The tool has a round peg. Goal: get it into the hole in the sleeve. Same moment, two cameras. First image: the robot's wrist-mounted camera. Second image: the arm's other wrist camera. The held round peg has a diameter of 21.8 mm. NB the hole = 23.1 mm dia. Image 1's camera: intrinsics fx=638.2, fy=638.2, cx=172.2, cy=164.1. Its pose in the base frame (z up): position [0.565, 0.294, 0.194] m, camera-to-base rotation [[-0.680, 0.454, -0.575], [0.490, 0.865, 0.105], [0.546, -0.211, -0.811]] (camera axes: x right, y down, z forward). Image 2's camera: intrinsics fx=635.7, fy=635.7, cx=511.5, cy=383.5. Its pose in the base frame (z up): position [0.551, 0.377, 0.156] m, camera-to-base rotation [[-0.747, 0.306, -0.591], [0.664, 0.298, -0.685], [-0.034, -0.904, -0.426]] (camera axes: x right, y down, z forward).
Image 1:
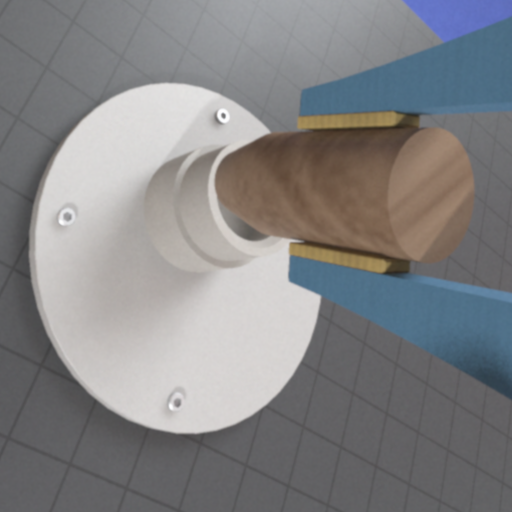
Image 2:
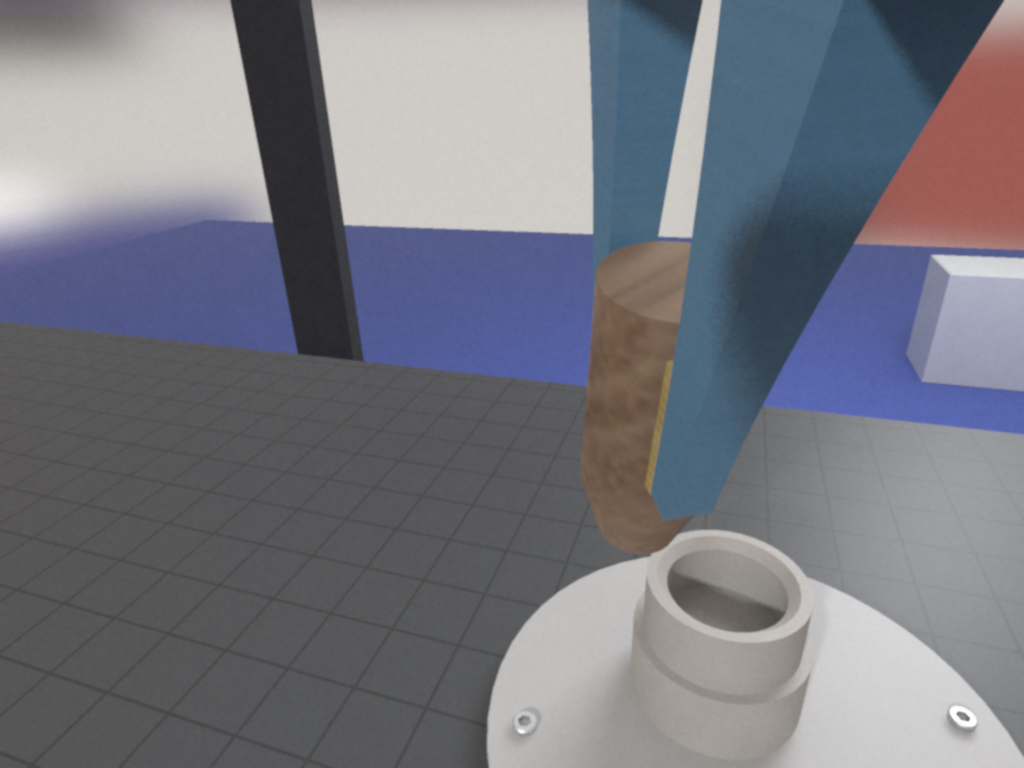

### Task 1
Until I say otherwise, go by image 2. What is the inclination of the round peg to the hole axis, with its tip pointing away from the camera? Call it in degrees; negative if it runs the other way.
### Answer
13
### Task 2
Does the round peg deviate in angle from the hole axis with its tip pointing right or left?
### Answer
Left
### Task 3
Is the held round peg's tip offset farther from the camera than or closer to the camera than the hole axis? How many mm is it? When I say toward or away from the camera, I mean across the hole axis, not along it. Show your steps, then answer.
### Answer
Image 2: tip at [636, 522], hole at [727, 579]
Image 1: tip at [239, 181], hole at [255, 197]
Let g be the gap along the axis, d the offset away from image 2's camera, and s the offset to the right in image 2
s ≈ -17.5 mm
In image 2 it looks 6.4 mm out along the axis: 0.76 g + 0.65 d + 0.05 s = 6.4
In image 1 it looks -4.4 mm across the axis (down is positive): -0.76 d + 0.65 s = -4.4
Solving: g = 17.4 mm, d = -9.2 mm
Answer: Closer, 9.2 mm
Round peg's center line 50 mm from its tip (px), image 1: [431, 195]
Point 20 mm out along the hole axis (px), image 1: [310, 183]
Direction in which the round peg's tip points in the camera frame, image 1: [-0.53, -0.02, 0.85]
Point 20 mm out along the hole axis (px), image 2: [739, 496]
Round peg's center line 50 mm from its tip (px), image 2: [678, 280]
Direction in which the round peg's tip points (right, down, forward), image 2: [0.01, 0.78, 0.63]
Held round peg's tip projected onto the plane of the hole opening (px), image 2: [632, 595]
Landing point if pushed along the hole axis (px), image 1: [195, 194]
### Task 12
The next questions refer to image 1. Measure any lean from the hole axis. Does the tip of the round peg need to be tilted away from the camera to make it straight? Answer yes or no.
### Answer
no
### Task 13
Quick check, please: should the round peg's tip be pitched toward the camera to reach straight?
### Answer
Yes
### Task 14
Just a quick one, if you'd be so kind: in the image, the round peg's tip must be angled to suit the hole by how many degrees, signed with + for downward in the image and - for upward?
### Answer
+13°
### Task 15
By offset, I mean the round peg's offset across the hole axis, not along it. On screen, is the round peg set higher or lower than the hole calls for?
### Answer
higher
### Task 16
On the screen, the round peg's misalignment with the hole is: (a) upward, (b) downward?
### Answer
(a) upward
